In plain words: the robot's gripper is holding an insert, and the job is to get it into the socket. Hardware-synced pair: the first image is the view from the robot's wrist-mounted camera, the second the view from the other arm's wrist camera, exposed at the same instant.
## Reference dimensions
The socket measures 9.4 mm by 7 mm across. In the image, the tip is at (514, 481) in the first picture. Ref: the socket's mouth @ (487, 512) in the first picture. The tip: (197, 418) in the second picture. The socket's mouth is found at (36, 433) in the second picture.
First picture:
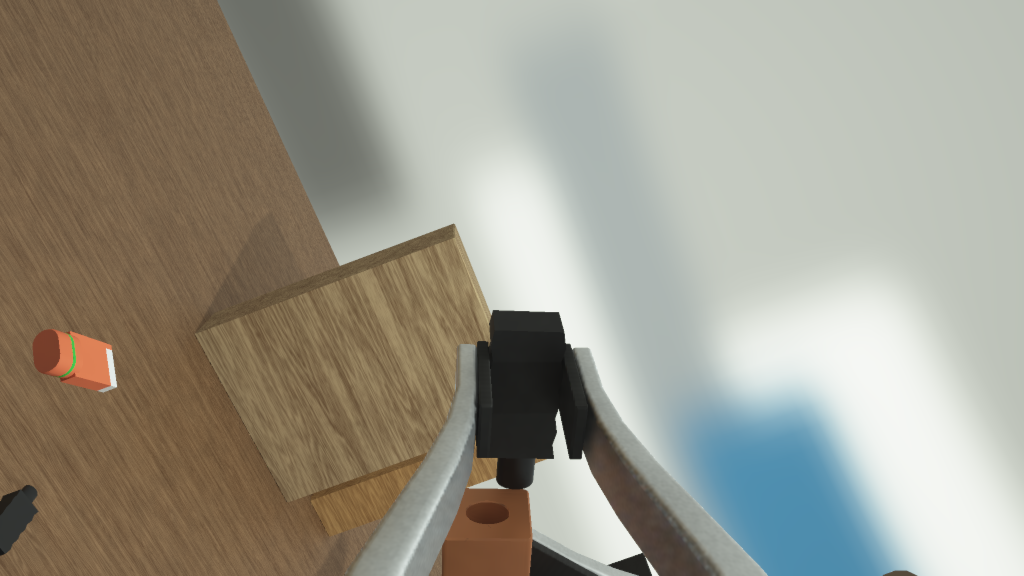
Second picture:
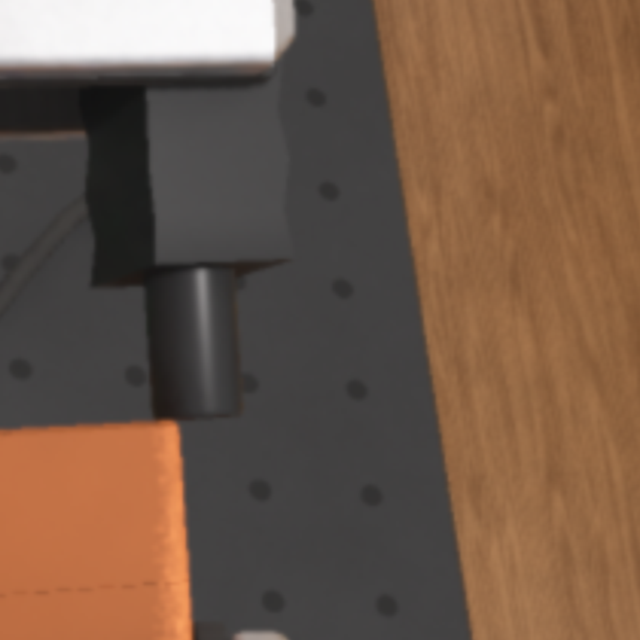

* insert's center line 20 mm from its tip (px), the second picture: (180, 138)
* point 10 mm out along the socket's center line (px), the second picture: (27, 297)
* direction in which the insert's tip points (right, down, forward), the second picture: [0.06, 1.00, 0.01]
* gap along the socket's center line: 0.2 mm
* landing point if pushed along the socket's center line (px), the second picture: (197, 420)
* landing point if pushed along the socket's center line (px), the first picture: (514, 481)
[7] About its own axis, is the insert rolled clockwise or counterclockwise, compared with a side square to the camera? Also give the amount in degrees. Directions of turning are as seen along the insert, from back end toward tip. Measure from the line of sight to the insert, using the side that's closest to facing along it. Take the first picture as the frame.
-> counterclockwise, 7°
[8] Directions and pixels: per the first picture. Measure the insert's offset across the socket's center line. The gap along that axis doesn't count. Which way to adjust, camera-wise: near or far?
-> Near.
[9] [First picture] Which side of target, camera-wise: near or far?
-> Far.
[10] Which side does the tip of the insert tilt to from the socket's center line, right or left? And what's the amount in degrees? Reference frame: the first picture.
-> left, 1°
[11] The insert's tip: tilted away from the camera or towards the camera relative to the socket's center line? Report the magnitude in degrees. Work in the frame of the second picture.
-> away, 1°
